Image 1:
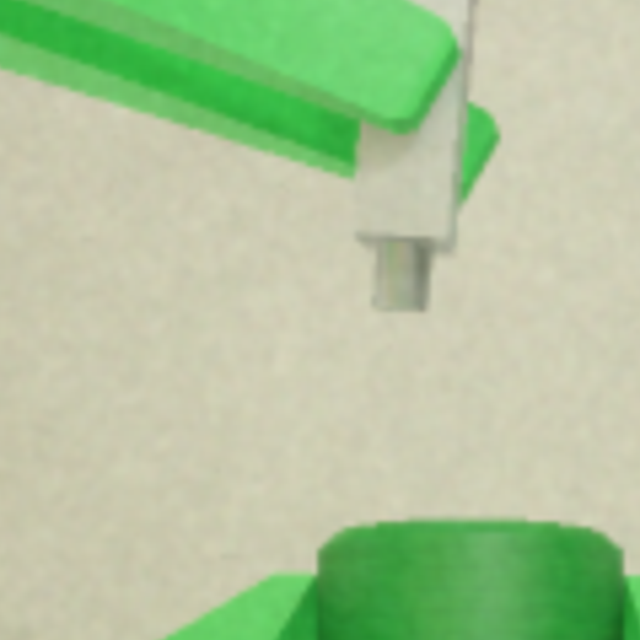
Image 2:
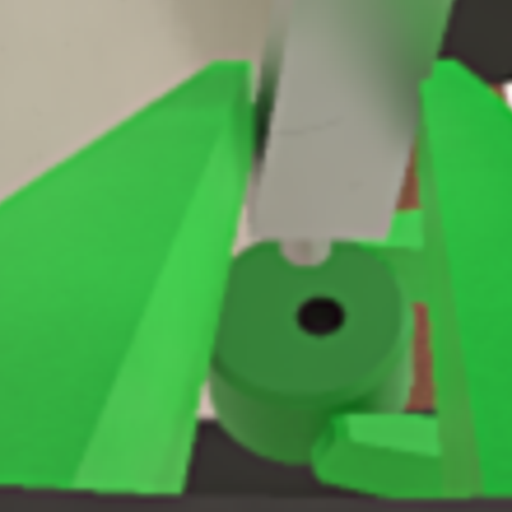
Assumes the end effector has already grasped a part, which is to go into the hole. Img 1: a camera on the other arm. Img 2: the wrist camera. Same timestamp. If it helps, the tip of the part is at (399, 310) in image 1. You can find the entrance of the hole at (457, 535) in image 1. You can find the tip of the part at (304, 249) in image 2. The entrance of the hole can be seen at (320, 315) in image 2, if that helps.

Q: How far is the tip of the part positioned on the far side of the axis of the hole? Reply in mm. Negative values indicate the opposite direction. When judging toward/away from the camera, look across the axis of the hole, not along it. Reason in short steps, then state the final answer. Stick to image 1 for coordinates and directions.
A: Image 1: tip at (399, 310), hole at (457, 535)
Image 2: tip at (304, 249), hole at (320, 315)
Let g be the gap along the axis, d the offset away from image 1's camera, and s the offset to the right in image 1
s ≈ -7.4 mm
In image 1 it looks 28.2 mm out along the axis: 0.99 g - 0.13 d = 28.2
In image 2 it looks -1.9 mm across the axis (right is positive): -0.99 d - 0.16 s = -1.9
Solving: g = 28.9 mm, d = 3.1 mm
Answer: 3.1
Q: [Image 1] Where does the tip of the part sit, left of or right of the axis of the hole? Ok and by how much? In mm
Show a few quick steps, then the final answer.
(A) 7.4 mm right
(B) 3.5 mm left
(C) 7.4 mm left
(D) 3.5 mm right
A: Tip at (399, 310), hole at (457, 535)
Gap along the axis ≈ 28.9 mm
Pushed straight in, it lands at (396, 537)
Its miss has a component of 61.1 px left
Scale that way ≈ 8.23 px/mm
Offset = 61.1 / 8.23 = 7.4 mm
Answer: C
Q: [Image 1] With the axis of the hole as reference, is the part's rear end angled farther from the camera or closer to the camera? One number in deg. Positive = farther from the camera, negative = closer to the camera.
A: -12
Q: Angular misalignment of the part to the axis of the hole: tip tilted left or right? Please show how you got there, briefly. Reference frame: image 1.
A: Tip at (399, 310)
30 mm back along its center line: (420, 78)
If it were straight, that would be at (404, 92)
The difference has a component of 16.2 px right
At about 7.69 px/mm, that's 16.2 / 7.69 = 2.1 mm
Its rear end leans asin(2.1 / 30) = 4° that way, so its tip points left
Answer: Left
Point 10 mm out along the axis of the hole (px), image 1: (457, 453)
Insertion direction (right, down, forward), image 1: [0.00, 0.98, -0.18]
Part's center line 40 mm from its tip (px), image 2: (351, 36)
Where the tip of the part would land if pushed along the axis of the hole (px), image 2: (311, 354)
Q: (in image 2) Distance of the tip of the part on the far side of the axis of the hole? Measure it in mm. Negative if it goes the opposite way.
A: -7.8
